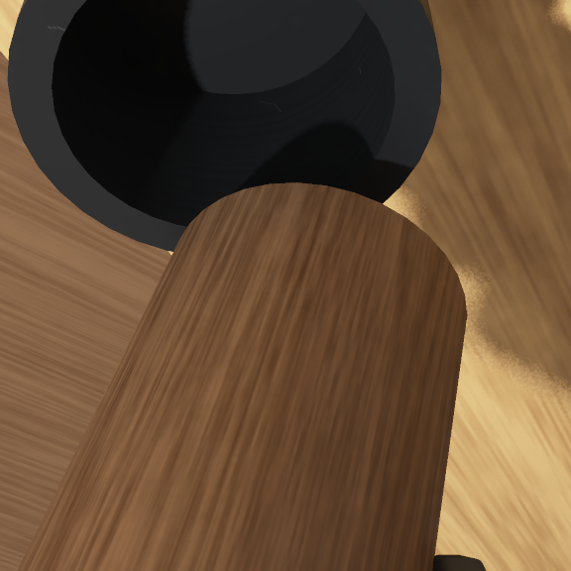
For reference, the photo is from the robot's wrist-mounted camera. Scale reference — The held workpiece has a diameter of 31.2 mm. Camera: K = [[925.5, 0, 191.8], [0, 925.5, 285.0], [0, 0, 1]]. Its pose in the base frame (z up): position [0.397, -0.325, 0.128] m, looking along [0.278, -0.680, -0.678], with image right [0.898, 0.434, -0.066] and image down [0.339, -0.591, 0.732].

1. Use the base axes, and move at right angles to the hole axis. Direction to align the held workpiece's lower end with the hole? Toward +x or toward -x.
-x
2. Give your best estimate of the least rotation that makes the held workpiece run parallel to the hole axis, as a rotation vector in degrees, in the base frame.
[-3, 14, 0]
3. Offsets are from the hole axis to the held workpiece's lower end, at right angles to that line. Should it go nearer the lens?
Yes
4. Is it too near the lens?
No
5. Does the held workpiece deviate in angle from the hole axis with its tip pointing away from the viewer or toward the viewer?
away
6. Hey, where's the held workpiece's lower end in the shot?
(313, 304)
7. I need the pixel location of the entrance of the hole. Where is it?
(221, 107)
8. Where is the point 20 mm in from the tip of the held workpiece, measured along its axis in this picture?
(267, 453)
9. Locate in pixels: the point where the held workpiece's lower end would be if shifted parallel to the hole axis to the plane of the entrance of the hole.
(311, 248)
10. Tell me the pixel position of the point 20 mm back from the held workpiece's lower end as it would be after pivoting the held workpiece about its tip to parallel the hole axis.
(318, 468)
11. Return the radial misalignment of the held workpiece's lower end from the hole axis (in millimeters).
21.4
